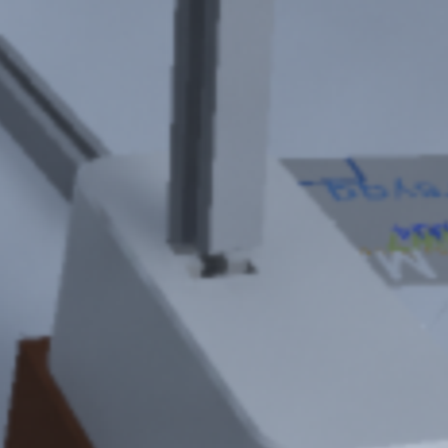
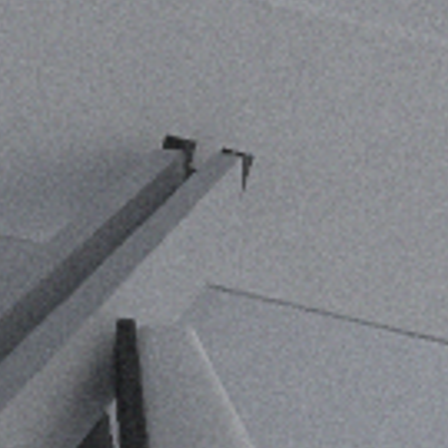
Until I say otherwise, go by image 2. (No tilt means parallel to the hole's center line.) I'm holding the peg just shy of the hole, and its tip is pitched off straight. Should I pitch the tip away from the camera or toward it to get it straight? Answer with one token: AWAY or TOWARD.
TOWARD

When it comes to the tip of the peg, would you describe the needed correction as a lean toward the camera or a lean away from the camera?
Toward

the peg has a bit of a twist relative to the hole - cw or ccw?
ccw

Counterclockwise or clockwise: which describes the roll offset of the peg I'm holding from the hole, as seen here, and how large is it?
Counterclockwise, 14°.

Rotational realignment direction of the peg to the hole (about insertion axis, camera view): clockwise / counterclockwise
clockwise

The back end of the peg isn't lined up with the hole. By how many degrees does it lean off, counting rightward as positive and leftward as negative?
-17°

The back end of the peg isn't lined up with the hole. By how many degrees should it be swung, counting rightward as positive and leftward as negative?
+17°

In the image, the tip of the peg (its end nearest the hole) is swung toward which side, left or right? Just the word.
right
